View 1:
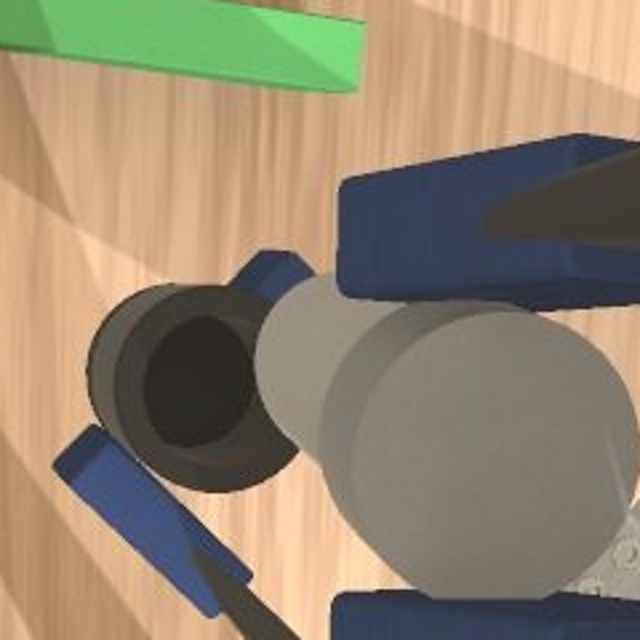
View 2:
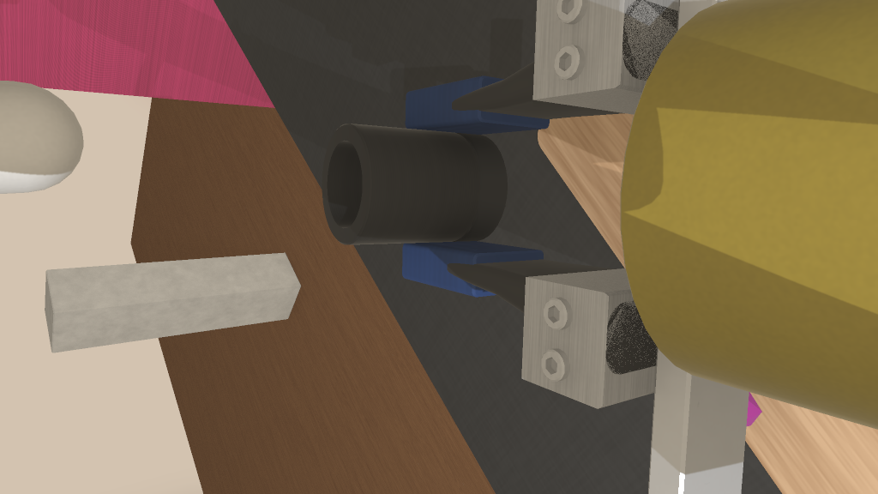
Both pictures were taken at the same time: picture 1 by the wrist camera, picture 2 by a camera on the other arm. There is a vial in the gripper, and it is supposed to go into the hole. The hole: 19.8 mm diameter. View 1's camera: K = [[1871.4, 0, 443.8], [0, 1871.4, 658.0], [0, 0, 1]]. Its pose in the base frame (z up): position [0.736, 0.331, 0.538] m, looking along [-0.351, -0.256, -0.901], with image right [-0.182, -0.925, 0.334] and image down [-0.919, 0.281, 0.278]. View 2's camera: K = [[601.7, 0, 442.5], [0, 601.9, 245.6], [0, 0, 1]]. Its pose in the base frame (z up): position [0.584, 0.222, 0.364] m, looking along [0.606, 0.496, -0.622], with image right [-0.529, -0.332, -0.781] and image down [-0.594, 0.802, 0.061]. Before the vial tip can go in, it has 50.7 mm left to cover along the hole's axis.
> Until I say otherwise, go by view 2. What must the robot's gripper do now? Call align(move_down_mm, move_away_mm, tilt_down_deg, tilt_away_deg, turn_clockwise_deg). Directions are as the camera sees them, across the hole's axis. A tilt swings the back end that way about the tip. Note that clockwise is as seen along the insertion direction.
align(7.3, -2.7, -4, 4, 0)
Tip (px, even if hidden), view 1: [329, 352]
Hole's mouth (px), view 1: [218, 390]
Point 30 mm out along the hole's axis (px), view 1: [261, 405]
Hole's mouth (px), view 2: [343, 184]
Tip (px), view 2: [81, 137]
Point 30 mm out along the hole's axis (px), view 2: [204, 180]
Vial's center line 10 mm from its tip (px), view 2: [15, 137]
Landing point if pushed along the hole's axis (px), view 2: [339, 152]
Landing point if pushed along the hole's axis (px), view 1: [244, 337]
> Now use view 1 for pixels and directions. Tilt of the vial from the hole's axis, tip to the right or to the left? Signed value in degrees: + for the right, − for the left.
+0.7
